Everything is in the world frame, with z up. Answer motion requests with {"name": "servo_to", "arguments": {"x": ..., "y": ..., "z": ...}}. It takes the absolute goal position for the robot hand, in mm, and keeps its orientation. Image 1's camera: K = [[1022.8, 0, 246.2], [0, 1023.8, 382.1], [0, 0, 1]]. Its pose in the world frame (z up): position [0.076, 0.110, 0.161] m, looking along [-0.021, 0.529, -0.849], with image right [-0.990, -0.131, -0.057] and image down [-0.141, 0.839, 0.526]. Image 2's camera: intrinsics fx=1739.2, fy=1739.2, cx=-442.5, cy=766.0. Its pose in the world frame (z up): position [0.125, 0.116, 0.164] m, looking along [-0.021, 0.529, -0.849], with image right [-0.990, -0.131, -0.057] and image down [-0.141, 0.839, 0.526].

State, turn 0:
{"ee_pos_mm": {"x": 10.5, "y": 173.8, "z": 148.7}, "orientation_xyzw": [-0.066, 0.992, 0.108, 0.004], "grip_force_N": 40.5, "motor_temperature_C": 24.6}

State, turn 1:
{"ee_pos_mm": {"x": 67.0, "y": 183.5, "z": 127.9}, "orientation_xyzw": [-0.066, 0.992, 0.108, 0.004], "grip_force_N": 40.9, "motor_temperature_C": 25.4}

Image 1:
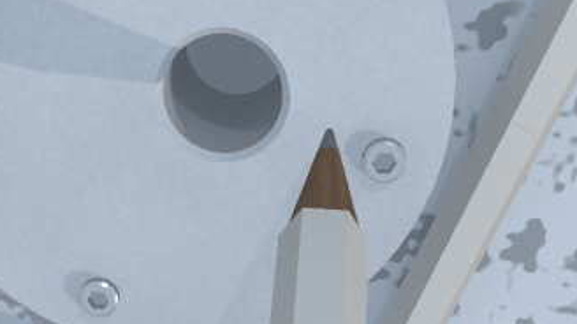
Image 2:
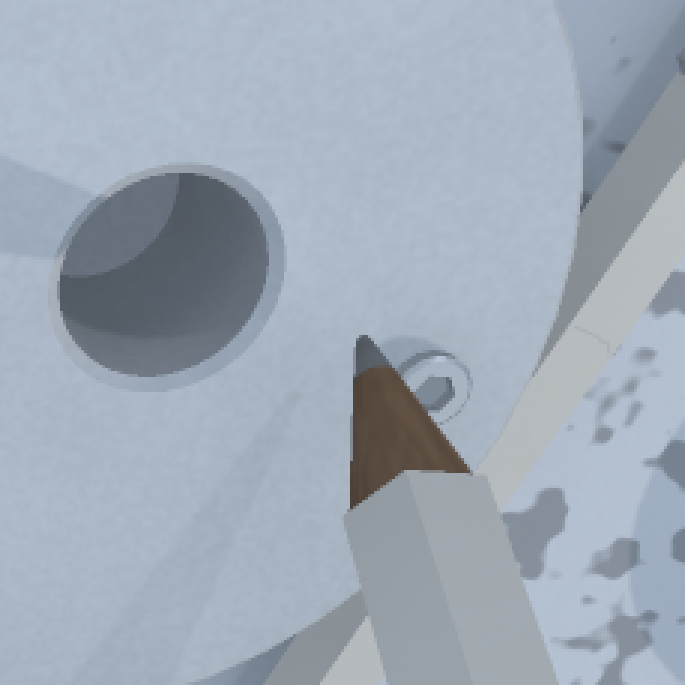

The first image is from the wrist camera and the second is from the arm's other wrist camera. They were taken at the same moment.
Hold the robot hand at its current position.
{"name": "servo_to", "arguments": {"x": 67.0, "y": 183.5, "z": 127.9}}
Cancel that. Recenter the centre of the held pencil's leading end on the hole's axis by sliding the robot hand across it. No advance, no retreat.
{"name": "servo_to", "arguments": {"x": 81.1, "y": 182.5, "z": 127.9}}
